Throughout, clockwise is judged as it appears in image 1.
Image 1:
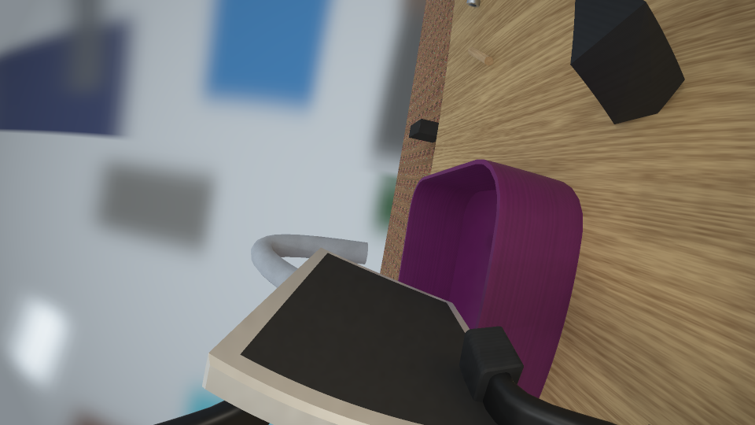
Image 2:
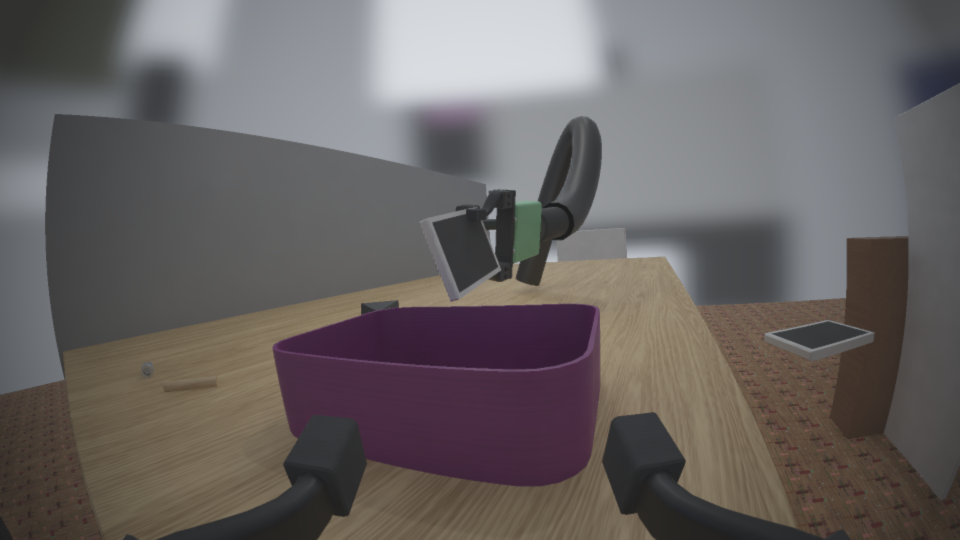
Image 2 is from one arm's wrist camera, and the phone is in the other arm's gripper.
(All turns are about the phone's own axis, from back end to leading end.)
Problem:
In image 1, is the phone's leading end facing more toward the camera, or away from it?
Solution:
away

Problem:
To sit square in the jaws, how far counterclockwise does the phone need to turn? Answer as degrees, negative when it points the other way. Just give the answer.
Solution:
24
